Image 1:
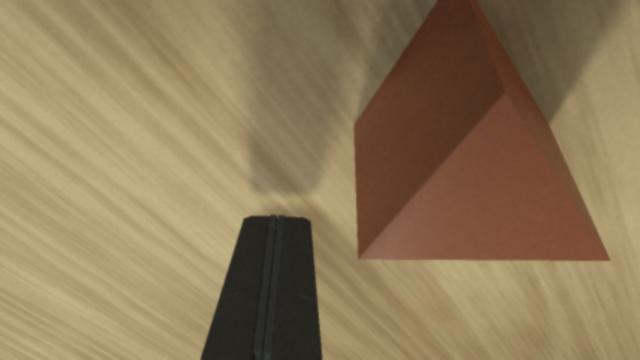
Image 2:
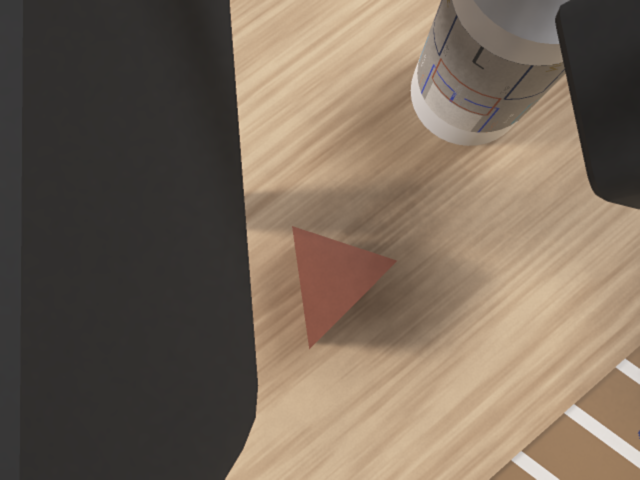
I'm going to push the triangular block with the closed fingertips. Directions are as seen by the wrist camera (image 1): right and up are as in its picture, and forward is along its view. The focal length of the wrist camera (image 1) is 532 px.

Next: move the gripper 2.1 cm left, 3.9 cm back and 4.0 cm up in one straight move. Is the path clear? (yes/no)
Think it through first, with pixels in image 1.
Path of the gripper's tip: [278, 225] to [141, 11]
Height above the table: 0.6 cm to 0.6 cm
Nothing is in the way.
Answer: yes
